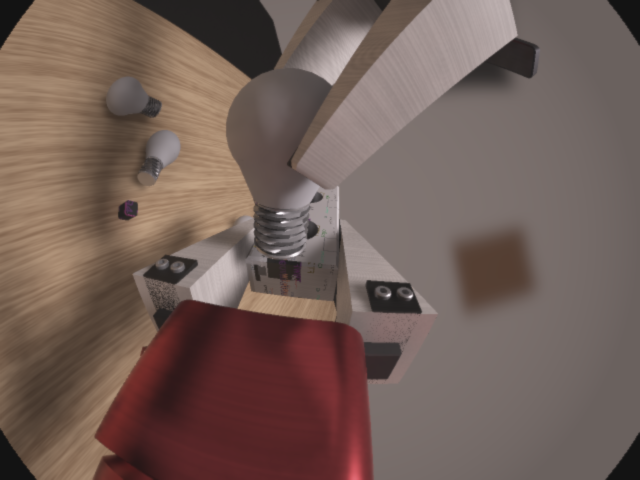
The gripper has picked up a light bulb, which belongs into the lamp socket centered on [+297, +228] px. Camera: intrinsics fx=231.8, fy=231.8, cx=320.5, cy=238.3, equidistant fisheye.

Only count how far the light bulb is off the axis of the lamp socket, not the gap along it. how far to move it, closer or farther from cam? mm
farther, 33.0 mm
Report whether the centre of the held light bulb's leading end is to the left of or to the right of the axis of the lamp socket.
left
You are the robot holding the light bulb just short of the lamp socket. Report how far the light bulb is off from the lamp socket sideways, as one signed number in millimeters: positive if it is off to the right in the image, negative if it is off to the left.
-9.6 mm
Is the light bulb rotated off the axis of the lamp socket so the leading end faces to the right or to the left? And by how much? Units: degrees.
3.2° left
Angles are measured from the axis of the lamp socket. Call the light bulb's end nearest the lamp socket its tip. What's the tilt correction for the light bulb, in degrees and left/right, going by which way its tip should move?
3.2° right
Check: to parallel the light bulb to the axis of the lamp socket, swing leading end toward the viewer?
no
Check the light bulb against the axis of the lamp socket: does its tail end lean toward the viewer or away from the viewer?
away
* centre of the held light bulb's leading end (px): (280, 244)
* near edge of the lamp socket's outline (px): (297, 240)
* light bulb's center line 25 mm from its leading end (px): (282, 197)
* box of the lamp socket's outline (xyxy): [276, 217, 318, 240]
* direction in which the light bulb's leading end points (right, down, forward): [-0.13, 0.83, 0.54]
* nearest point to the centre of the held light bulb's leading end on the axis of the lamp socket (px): (297, 212)
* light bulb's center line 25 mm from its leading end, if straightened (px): (278, 198)
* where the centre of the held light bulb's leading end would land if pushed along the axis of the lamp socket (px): (280, 262)
